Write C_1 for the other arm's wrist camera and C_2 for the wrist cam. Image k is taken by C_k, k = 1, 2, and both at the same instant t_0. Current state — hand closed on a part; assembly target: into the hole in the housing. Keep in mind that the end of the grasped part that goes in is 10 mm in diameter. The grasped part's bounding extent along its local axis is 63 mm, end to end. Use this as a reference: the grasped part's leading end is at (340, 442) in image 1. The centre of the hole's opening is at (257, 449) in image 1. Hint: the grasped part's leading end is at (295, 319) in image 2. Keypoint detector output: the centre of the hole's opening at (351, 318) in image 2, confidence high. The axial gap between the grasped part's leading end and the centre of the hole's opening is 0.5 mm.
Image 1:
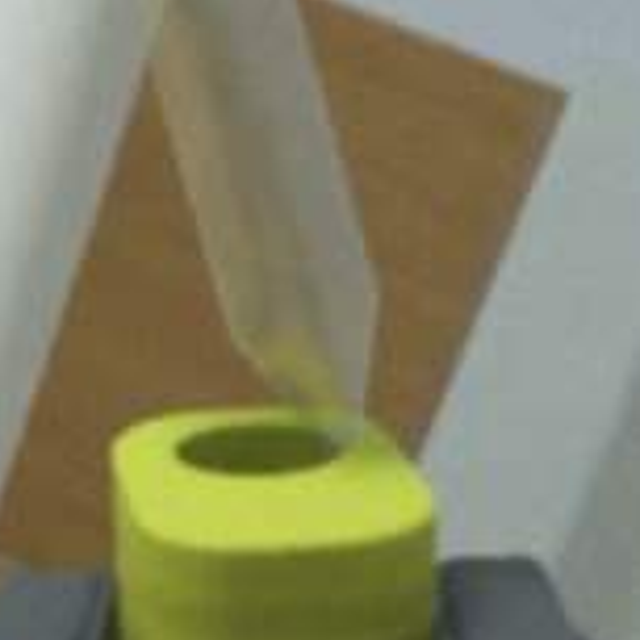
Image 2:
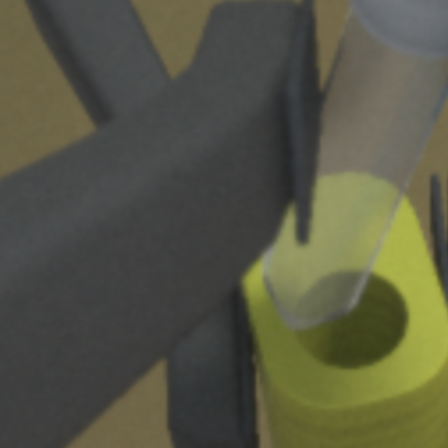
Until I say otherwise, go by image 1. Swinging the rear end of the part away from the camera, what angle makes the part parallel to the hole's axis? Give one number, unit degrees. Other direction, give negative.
-5

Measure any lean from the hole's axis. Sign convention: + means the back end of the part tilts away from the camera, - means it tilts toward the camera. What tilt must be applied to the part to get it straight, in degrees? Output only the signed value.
-5

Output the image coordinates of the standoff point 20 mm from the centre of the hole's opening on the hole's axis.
(252, 156)

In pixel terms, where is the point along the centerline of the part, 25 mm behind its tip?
(236, 81)

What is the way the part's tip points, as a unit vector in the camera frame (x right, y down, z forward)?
[0.29, 0.93, 0.22]

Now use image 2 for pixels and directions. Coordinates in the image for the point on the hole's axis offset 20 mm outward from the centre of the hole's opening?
(337, 198)

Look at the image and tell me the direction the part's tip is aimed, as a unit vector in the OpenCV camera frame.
[-0.18, 0.62, 0.76]

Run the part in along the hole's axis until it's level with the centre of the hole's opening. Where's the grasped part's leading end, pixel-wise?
(295, 321)

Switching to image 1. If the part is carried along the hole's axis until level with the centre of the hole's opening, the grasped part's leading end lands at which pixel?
(340, 449)
